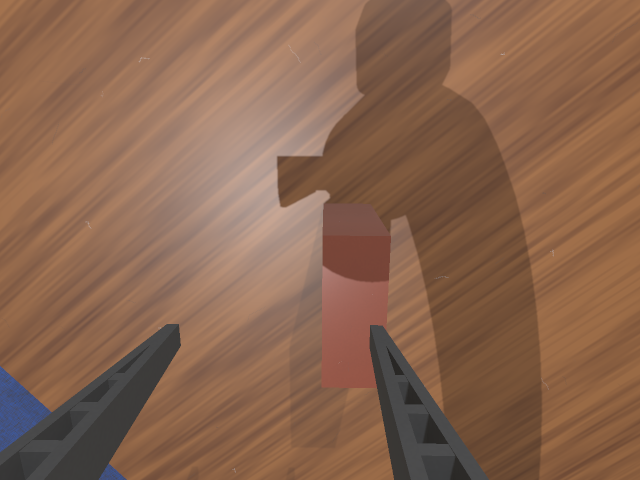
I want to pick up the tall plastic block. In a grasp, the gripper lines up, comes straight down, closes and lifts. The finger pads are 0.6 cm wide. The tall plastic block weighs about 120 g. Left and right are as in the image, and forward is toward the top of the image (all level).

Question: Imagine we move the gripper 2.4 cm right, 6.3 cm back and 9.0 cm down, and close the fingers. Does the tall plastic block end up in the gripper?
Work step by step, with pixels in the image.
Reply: Open fingertips: (296, 362) and (394, 363)
Their height above the table: 3.6 cm
Way in: clear.
Between the pads: nothing. They close 0.8 cm to the side of it.
Answer: No.
